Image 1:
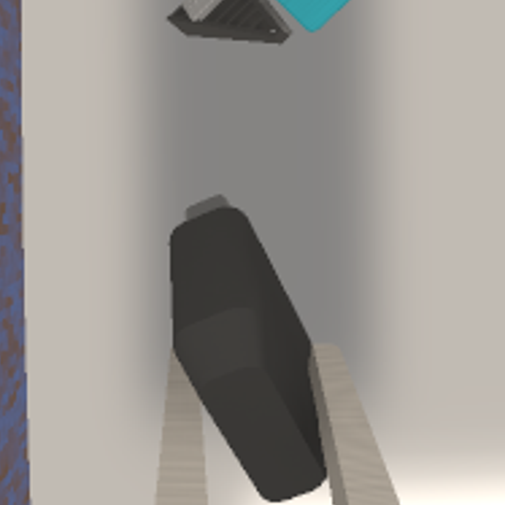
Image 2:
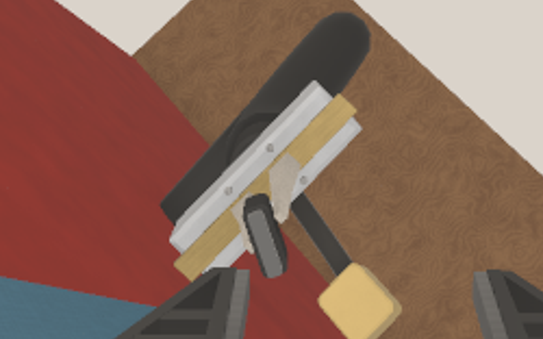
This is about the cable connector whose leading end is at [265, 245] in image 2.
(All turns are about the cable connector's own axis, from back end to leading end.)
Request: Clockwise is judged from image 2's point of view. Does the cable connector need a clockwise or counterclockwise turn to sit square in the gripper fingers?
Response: counterclockwise

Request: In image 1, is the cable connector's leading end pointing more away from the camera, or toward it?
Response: away

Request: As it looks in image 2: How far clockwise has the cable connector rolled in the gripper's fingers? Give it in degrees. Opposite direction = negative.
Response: 27

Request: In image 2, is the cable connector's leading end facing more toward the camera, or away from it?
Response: toward

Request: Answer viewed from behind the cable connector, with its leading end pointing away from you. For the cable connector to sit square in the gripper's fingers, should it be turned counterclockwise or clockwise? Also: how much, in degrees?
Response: clockwise, 27 deg
